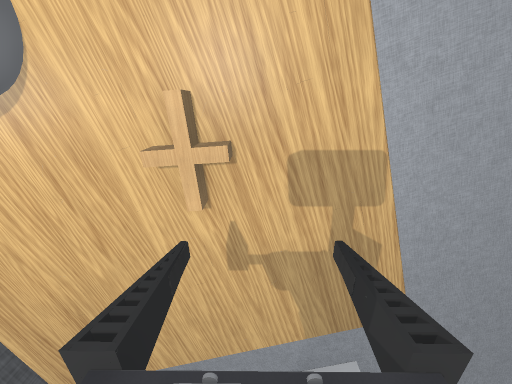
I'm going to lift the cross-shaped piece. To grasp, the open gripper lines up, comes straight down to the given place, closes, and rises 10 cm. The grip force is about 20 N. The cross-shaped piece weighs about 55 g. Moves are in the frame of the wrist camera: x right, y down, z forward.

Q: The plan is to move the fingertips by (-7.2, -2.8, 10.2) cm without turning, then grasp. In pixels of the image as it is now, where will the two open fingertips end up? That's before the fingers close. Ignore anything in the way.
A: (154, 202) and (239, 201)

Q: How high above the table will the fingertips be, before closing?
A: 1.4 cm

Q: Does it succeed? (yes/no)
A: yes
